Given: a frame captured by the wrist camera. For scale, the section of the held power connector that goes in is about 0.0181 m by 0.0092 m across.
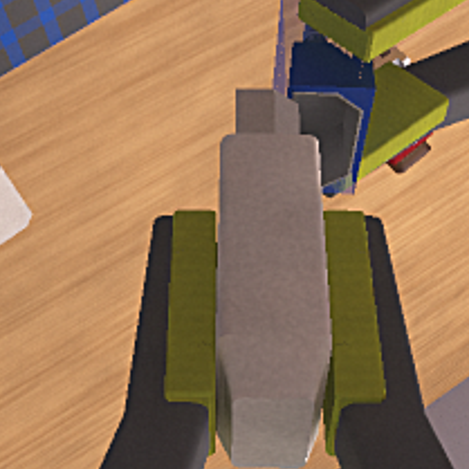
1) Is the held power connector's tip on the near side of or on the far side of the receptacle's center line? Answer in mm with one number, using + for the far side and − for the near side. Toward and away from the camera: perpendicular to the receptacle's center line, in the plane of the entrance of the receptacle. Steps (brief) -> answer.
Tip at (265, 134), receptacle at (321, 142)
Gap along the axis ≈ 0.7 mm
Pushed straight in, it lands at (265, 131)
Its miss has a component of 14.2 px to the near side
Scale that way ≈ 4.86 px/mm
Offset = 14.2 / 4.86 = 2.9 mm
So: -2.9
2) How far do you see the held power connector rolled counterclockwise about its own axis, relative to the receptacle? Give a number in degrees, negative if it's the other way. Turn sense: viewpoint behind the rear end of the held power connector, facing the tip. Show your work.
Across its tip, its midline runs from (235, 134) to (295, 135)
Matched to the receptacle, that would run from (235, 133) to (295, 136)
So it's rolled about 2° counterclockwise
So: 2
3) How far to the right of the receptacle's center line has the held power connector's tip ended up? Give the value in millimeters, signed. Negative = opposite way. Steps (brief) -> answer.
Tip at (265, 134), receptacle at (321, 142)
Gap along the axis ≈ 0.7 mm
Pushed straight in, it lands at (265, 131)
Its miss has a component of 55.9 px left
Scale that way ≈ 6.57 px/mm
Offset = 55.9 / 6.57 = 8.5 mm
So: -8.5
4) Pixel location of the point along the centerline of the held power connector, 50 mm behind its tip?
(270, 423)
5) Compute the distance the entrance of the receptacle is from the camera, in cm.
14.8 cm
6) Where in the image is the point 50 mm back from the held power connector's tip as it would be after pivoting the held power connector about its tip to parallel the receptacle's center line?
(270, 423)
